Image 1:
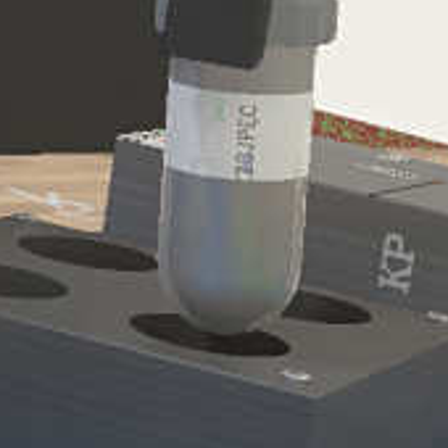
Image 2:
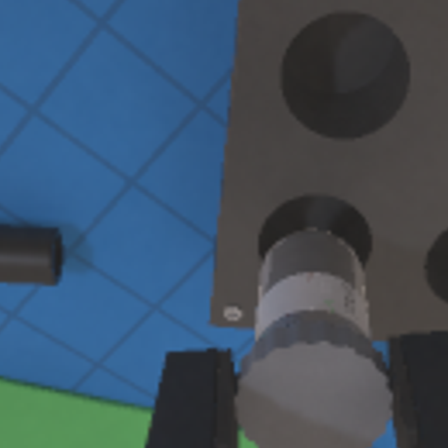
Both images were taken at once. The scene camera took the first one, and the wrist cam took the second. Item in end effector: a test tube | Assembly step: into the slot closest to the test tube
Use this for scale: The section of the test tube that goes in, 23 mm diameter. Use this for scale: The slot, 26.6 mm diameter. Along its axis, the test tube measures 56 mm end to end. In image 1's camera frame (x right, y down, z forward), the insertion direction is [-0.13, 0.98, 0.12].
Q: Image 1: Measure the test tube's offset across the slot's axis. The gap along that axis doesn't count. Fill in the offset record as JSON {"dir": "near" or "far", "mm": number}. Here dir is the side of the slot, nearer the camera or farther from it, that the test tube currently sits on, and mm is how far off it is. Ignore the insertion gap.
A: {"dir": "near", "mm": 1.5}
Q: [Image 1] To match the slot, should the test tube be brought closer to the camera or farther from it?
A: Farther
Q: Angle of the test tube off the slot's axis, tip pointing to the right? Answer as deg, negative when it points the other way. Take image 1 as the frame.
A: 5
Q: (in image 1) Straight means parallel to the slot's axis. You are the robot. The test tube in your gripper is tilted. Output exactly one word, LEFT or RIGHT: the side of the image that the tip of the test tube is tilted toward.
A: RIGHT
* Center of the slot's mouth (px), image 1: (209, 334)
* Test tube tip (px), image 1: (223, 331)
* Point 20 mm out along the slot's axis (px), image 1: (227, 216)
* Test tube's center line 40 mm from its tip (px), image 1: (240, 90)
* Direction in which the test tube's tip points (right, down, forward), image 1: [-0.04, 0.99, 0.13]
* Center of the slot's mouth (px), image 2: (315, 245)
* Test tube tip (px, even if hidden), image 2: (311, 257)
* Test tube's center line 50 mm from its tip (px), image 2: (313, 387)
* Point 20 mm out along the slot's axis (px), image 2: (320, 295)
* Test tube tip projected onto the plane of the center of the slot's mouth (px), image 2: (311, 254)
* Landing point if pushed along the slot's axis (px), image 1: (222, 338)
